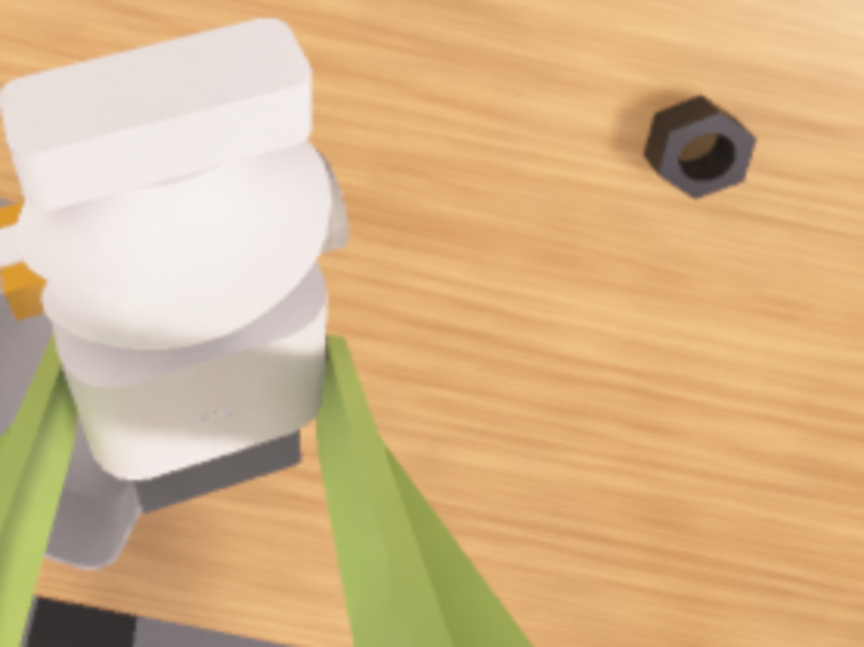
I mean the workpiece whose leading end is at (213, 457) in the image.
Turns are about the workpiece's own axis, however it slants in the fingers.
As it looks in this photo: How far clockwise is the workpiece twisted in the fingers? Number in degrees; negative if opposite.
-18
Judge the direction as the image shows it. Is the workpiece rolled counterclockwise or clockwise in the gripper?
counterclockwise
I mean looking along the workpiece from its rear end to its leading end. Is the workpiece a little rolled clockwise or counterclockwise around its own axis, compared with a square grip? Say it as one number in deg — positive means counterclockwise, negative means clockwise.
18
